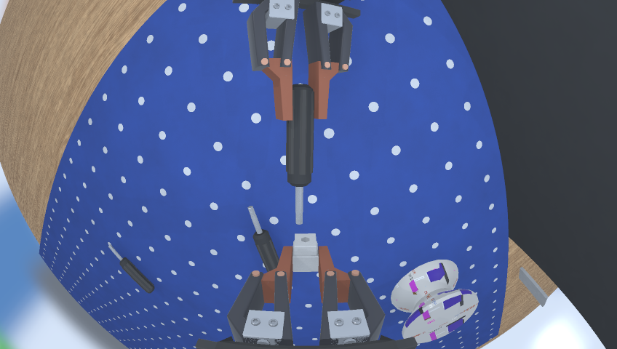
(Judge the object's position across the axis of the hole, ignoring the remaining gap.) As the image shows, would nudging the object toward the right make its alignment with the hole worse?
No

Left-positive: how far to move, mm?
-5 mm

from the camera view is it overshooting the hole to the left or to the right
to the left

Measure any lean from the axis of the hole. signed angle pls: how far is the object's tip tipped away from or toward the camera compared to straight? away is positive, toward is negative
-7°

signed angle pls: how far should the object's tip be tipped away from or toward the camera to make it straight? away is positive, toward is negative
+7°

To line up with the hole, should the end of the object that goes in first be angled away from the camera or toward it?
away

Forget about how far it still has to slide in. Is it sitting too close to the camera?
No

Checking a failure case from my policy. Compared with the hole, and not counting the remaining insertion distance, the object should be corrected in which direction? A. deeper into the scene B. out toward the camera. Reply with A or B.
B
